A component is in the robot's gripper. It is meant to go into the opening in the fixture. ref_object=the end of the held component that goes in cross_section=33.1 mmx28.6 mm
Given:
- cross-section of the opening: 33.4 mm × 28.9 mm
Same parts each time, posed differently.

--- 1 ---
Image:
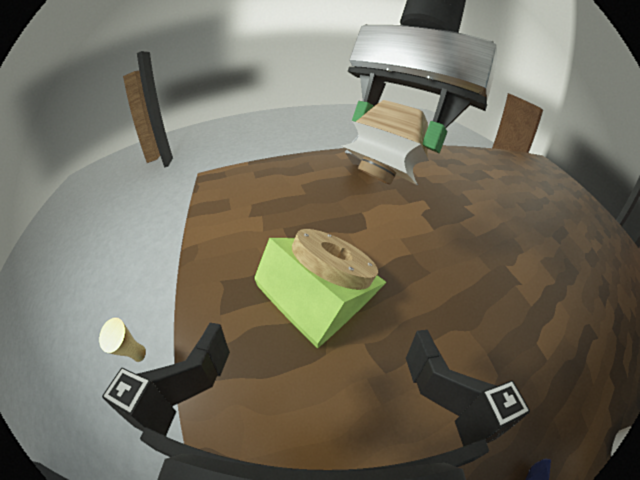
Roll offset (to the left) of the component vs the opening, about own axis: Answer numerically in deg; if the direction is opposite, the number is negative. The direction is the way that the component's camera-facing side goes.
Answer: 0

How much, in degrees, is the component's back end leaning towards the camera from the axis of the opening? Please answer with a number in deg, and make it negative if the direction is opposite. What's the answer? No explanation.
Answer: 0

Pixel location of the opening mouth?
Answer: (336, 250)

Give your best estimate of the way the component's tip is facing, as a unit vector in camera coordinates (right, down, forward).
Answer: [-0.42, 0.86, 0.30]

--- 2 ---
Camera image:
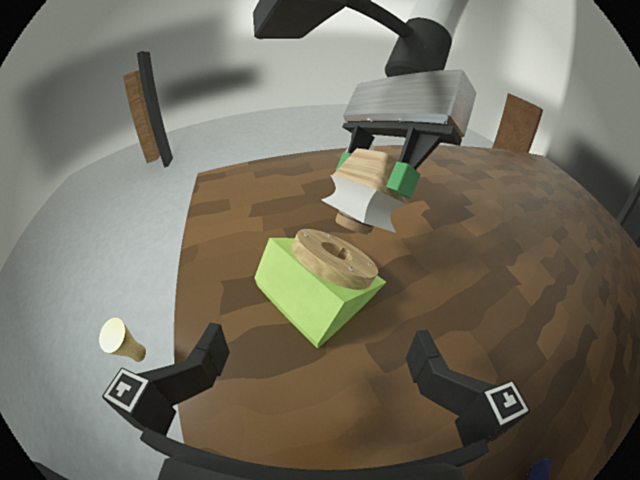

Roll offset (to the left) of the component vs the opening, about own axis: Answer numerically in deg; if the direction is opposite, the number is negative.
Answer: 22

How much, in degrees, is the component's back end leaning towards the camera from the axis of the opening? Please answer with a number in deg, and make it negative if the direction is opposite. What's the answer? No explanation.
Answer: -2

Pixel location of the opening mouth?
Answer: (336, 250)

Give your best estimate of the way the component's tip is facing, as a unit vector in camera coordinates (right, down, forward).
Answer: [-0.34, 0.91, 0.25]

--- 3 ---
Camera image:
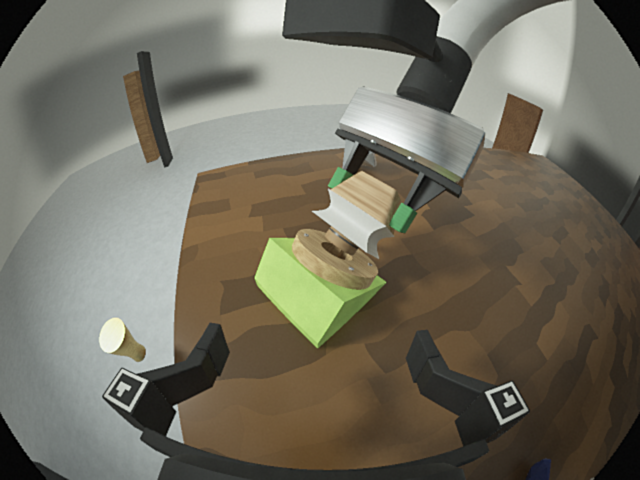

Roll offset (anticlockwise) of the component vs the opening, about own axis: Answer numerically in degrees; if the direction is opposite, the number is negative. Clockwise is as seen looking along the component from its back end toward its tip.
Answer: 0

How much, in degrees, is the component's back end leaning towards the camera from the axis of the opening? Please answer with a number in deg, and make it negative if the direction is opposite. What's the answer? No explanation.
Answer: -11

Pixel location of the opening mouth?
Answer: (336, 250)

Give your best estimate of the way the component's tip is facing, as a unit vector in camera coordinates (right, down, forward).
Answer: [-0.57, 0.81, 0.13]

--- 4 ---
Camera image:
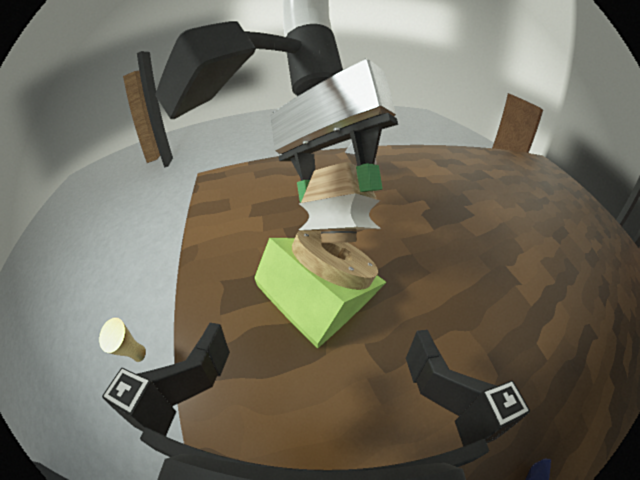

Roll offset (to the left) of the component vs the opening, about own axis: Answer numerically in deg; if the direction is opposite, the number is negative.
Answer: 8

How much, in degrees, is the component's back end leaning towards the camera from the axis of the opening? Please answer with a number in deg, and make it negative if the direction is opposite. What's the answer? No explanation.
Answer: -15

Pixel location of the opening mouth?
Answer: (336, 250)

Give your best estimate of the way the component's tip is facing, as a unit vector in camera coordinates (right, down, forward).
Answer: [0.01, 1.00, -0.01]

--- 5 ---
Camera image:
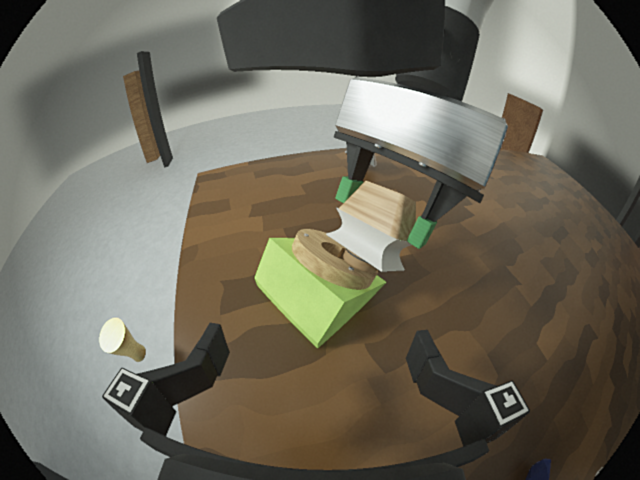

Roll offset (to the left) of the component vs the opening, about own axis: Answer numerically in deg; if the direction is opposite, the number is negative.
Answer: 11

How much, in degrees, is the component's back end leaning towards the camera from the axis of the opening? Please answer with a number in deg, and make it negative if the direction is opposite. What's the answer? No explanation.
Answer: -2

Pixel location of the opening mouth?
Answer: (336, 250)

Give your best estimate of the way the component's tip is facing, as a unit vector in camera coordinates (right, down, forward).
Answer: [-0.35, 0.90, 0.26]

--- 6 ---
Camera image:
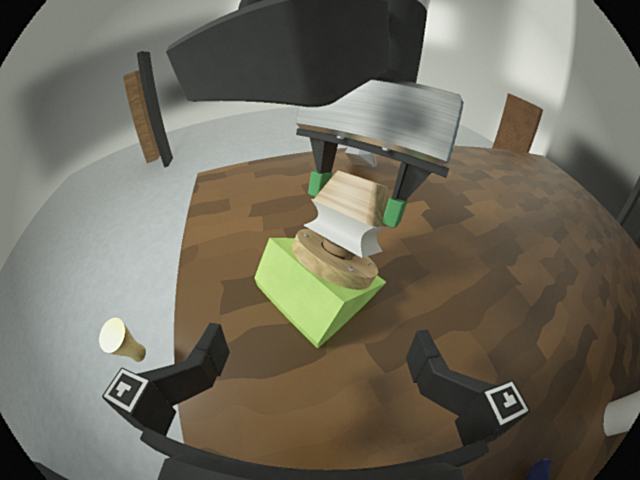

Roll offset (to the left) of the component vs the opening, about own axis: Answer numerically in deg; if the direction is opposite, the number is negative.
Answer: 1

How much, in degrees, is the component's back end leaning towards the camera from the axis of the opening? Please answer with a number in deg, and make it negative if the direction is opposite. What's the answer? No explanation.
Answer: 3

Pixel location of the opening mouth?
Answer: (336, 250)

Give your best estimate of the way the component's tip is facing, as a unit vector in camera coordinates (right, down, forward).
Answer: [-0.28, 0.90, 0.32]

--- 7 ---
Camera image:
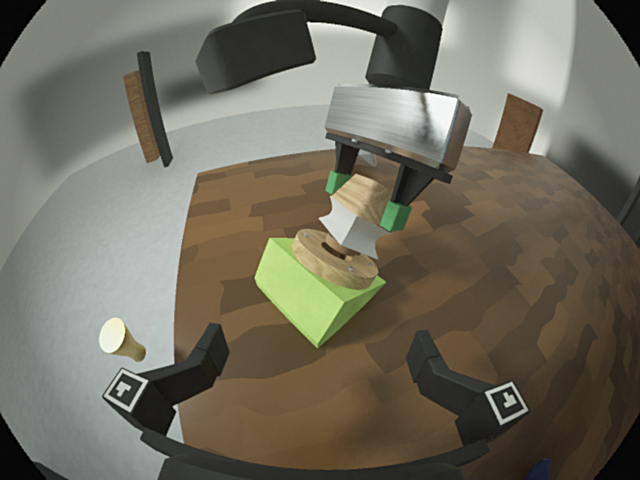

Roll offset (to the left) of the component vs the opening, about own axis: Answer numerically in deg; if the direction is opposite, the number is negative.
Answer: 34

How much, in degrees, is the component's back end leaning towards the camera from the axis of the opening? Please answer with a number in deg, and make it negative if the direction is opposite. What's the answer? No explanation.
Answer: -3

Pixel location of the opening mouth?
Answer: (336, 250)

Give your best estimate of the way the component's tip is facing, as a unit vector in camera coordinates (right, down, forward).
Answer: [-0.45, 0.86, 0.26]

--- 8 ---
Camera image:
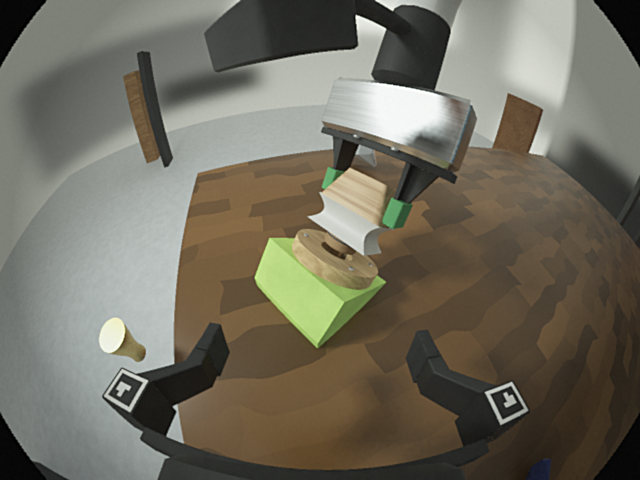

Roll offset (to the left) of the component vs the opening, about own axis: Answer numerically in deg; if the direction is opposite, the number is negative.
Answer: 0

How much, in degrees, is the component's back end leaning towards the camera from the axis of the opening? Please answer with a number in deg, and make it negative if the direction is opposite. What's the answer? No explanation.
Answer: 0

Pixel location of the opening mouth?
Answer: (336, 250)

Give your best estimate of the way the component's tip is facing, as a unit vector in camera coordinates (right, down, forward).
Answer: [-0.42, 0.86, 0.30]
